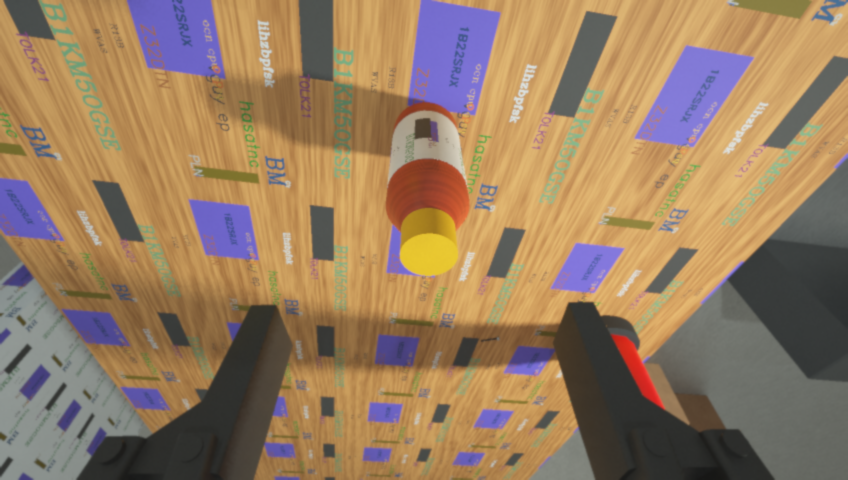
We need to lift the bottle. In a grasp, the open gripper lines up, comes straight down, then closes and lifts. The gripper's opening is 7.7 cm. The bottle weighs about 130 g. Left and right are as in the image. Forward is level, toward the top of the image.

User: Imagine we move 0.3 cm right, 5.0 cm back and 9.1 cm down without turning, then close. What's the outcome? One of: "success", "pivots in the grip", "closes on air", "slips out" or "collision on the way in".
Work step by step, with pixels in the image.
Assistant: Open fingertips: [356, 243] and [497, 242]
Their height above the table: 10.6 cm
Way in: clear.
The fingers overlap it by 2.3 cm from their tips.
Width at the pads: 2.8 cm
Once gripped, the pads press on it about 30° from head-on.
Weight: about 130 g
Center of mass: [426, 174], 0.9 cm horizontally from the middle of where it's gripped
The pads can hold that.
Answer: success

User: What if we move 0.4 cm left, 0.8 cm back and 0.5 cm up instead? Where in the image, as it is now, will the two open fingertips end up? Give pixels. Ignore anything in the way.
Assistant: [273, 359] and [545, 356]

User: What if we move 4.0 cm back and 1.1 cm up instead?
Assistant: [305, 426] and [540, 424]

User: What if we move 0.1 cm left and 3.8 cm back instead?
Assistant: [310, 392] and [532, 390]

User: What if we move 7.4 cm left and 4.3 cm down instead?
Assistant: [112, 230] and [325, 228]

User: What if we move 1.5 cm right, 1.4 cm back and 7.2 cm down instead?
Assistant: [368, 211] and [541, 210]

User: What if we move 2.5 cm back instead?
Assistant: [304, 373] and [541, 371]

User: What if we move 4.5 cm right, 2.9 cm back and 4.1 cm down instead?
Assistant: [438, 284] and [626, 283]
